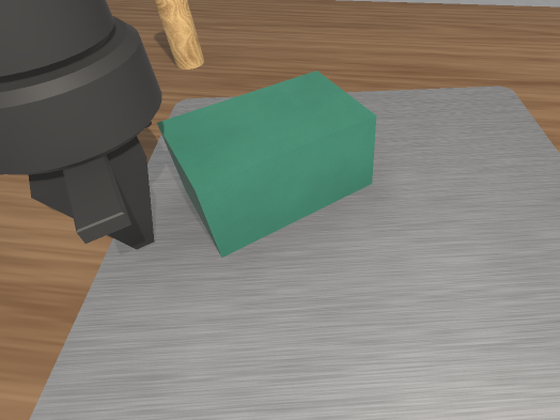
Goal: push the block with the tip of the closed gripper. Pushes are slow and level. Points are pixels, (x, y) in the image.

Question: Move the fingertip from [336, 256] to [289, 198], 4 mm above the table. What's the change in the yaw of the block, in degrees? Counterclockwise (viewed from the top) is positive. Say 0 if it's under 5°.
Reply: 0
